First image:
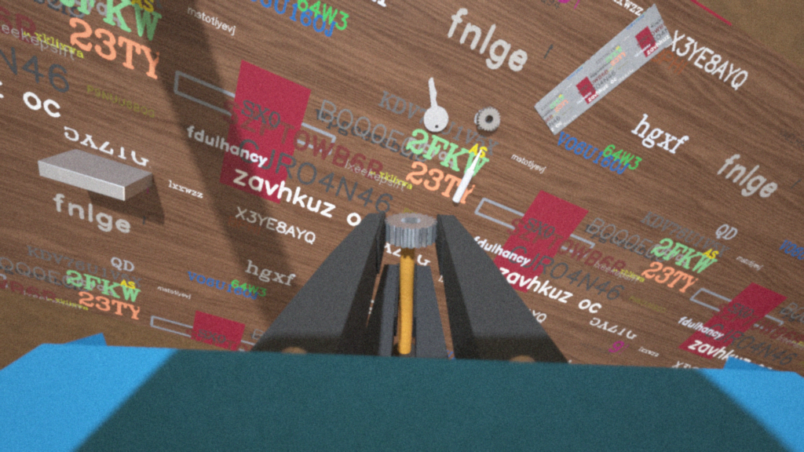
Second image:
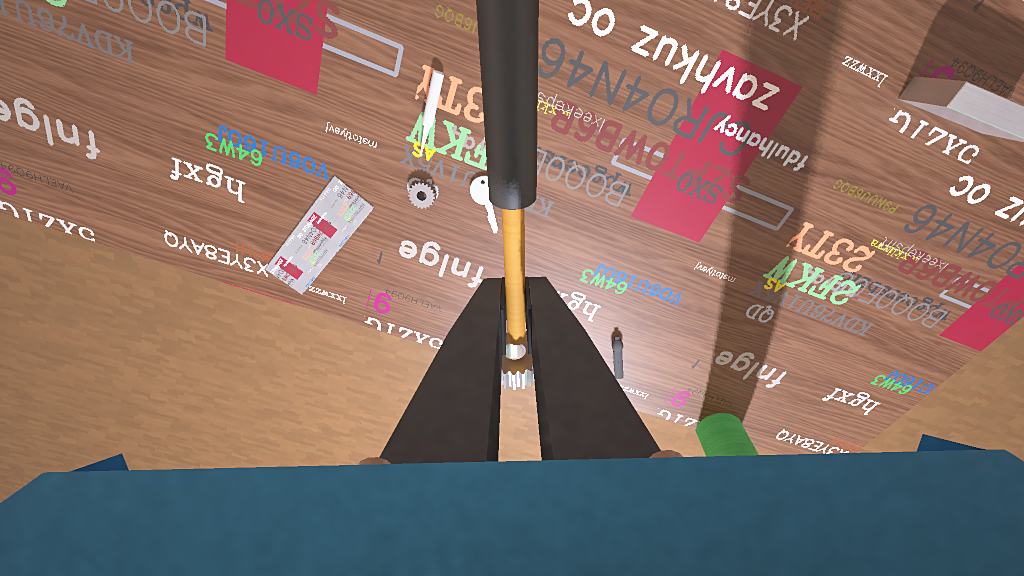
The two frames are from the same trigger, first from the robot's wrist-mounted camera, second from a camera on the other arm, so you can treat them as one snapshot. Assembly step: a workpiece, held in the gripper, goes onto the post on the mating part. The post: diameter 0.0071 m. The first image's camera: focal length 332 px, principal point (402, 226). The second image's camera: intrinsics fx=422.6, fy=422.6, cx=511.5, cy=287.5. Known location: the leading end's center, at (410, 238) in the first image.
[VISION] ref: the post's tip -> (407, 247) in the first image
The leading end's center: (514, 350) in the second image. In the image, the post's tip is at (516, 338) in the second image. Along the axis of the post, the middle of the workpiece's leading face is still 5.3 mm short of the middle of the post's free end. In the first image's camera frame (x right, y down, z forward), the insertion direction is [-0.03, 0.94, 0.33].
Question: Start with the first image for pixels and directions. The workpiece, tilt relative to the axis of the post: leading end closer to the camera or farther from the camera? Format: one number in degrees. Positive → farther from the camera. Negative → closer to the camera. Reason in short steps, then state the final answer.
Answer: Leading end at (410, 238)
10 mm back along its center line: (410, 218)
If it were straight, that would be at (410, 218)
The difference has a component of 0.0 px farther from the camera
At about 0.67 px/mm, that's 0.0 / 0.67 = 0.0 mm
Its rear end leans asin(0.0 / 10) = 0° that way
Answer: 0

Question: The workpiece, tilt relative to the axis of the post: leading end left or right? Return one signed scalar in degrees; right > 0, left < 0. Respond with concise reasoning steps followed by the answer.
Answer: Leading end at (410, 238)
10 mm back along its center line: (410, 218)
If it were straight, that would be at (410, 218)
The difference has a component of 0.0 px left
At about 2.15 px/mm, that's 0.0 / 2.15 = 0.0 mm
Its rear end leans asin(0.0 / 10) = 0° that way
Answer: 0

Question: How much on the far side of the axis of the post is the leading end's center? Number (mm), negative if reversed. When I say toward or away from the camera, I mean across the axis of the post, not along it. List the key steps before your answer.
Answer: The first image: leading end at (410, 238), post at (407, 247)
The second image: leading end at (514, 350), post at (516, 338)
Let g be the gap along the axis, d the offset away from the first image's camera, and s the offset to the right in the first image
s ≈ 1.0 mm
In the first image it looks 4.3 mm out along the axis: 0.92 g + 0.39 d = 4.3
In the second image it looks 4.8 mm out along the axis: 0.7 g - 0.72 d = 4.8
Solving: g = 5.3 mm, d = -1.5 mm
Answer: -1.5
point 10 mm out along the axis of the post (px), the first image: (408, 228)
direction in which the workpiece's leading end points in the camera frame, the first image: [-0.03, 0.94, 0.33]
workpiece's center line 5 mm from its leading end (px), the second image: (514, 359)
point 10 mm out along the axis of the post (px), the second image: (517, 355)
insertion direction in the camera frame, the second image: [-0.03, -0.78, -0.63]
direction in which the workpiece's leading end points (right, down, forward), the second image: [-0.03, -0.78, -0.63]
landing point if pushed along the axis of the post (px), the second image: (514, 341)
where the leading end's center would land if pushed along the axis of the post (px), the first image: (409, 248)

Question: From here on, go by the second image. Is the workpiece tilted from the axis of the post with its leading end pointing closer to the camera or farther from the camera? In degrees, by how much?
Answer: 0°
